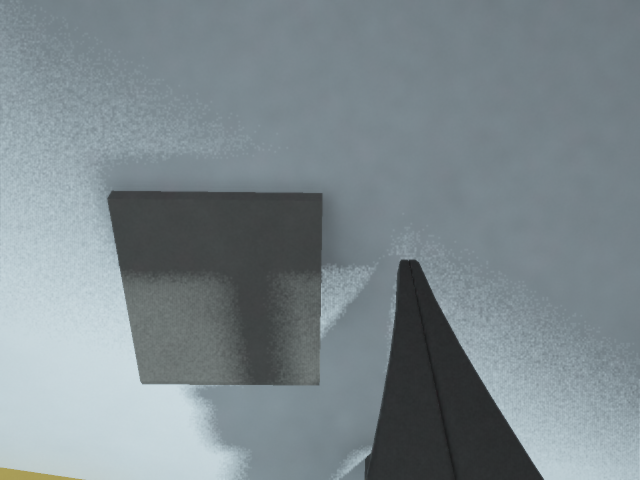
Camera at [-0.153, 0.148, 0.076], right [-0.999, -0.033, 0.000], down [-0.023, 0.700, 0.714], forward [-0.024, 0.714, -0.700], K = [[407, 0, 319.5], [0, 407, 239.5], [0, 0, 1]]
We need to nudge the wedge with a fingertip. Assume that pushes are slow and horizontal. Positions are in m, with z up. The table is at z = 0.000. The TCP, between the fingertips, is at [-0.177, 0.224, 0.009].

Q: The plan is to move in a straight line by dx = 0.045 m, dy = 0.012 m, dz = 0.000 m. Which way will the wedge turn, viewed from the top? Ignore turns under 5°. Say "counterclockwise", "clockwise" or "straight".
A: counterclockwise
